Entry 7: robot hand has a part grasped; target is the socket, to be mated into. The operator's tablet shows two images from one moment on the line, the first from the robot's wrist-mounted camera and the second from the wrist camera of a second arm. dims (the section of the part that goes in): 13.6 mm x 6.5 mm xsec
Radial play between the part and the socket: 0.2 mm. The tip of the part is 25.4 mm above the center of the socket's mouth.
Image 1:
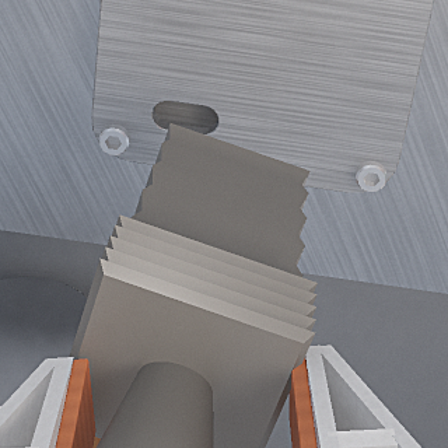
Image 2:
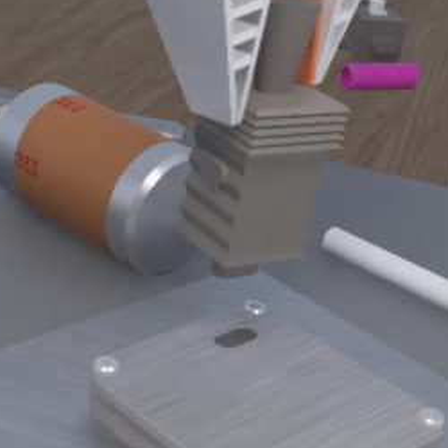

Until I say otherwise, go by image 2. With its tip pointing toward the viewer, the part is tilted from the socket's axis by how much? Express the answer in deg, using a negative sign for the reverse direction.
2.5
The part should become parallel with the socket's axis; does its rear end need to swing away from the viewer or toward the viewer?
Toward
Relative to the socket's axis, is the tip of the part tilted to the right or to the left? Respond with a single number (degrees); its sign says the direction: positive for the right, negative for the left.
-2.3
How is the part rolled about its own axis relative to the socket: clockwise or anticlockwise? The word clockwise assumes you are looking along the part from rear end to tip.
Clockwise
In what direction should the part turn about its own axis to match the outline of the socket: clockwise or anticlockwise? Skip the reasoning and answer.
Anticlockwise
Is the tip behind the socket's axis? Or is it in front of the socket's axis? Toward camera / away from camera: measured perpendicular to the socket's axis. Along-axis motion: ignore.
In front
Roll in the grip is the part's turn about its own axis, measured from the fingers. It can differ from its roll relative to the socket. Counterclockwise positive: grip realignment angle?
+18.9°
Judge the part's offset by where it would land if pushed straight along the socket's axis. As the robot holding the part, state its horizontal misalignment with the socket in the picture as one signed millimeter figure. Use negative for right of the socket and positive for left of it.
+3.3 mm
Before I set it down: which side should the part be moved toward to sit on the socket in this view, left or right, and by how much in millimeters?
Right, 3.3 millimeters
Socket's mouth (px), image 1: (185, 118)
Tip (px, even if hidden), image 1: (227, 174)
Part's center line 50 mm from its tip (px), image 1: (168, 410)
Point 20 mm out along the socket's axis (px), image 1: (171, 171)
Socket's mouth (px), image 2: (235, 337)
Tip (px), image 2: (234, 271)
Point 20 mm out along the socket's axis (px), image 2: (246, 272)
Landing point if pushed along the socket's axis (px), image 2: (220, 355)
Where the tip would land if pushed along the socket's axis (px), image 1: (236, 105)
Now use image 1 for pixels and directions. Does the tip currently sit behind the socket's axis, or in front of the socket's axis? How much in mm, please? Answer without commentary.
In front, 5.2 mm
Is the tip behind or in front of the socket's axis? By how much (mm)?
In front, 5.2 mm
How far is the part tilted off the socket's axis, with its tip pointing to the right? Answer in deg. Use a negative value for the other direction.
3.4
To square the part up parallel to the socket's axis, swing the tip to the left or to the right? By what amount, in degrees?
Left, 3.4 degrees
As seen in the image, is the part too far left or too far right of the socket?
Too far right
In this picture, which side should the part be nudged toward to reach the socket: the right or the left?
It should be nudged toward the left.
